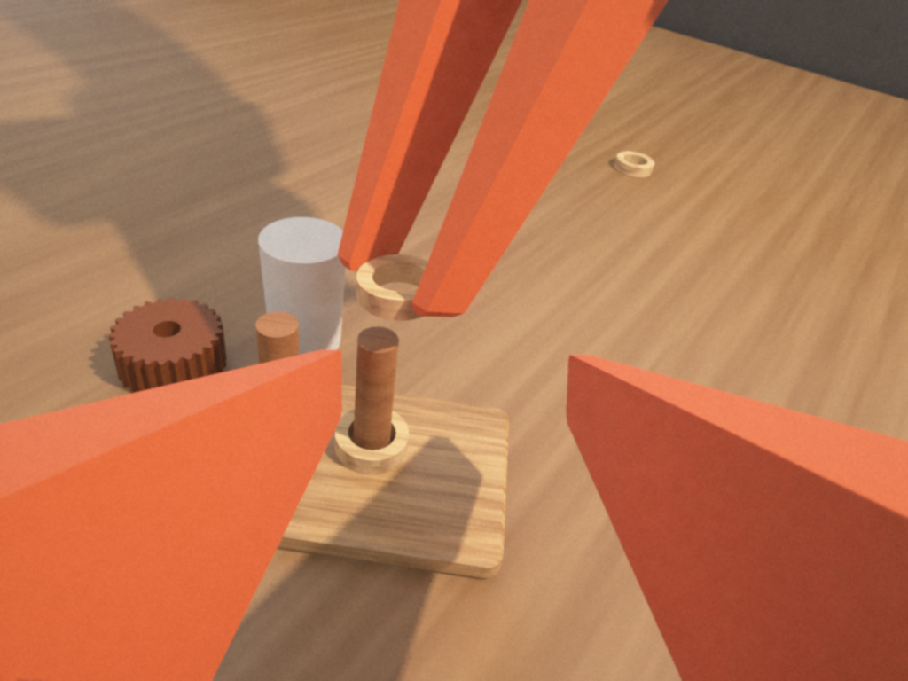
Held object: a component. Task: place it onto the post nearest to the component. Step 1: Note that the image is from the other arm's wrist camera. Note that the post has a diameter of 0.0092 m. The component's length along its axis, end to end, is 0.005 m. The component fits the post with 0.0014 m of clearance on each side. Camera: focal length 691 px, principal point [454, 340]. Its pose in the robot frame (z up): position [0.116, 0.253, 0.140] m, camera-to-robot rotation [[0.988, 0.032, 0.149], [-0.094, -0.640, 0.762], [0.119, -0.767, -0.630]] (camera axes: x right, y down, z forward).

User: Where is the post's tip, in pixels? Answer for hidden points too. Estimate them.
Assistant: [378, 339]

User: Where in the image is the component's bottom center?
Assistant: [399, 297]

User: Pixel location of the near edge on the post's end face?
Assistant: [377, 352]

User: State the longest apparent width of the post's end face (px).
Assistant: 42 px

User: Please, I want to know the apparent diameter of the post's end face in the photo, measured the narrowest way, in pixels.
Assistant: 26 px

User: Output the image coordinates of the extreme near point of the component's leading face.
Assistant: [397, 321]

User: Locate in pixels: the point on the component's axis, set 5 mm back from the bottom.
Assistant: [399, 277]

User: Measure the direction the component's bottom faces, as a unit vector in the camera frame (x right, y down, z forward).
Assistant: [-0.07, 0.80, 0.60]

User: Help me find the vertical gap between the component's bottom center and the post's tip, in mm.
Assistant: 9.6 mm

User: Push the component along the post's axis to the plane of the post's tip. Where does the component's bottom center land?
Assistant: [396, 331]

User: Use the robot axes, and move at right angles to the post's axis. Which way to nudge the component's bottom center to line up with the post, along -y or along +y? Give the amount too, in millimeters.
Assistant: -y, 3.1 mm

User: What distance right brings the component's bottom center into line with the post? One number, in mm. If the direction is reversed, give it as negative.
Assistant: -3.9

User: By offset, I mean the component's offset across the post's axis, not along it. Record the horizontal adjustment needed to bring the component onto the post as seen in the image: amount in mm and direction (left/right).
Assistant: 3.9 mm left

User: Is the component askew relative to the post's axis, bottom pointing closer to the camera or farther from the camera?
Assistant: Closer

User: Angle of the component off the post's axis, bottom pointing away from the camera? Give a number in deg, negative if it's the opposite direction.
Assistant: -3

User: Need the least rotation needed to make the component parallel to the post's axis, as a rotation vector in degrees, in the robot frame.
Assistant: [3, 3, 0]

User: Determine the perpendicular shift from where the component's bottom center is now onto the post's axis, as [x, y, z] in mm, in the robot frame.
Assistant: [-4.1, -3.1, 0.0]

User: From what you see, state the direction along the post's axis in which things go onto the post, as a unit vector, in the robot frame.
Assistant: [0.00, 0.00, -1.00]

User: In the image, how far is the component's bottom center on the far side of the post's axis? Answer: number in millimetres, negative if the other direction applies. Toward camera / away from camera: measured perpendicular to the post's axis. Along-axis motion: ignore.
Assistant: 3.3

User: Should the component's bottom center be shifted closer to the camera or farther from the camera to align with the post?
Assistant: Closer

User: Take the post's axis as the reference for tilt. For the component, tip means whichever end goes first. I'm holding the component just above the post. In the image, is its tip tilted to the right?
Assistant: Yes

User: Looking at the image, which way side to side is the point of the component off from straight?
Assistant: Right

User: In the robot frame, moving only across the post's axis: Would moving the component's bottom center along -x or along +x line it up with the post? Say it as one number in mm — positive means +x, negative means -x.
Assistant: -4.1
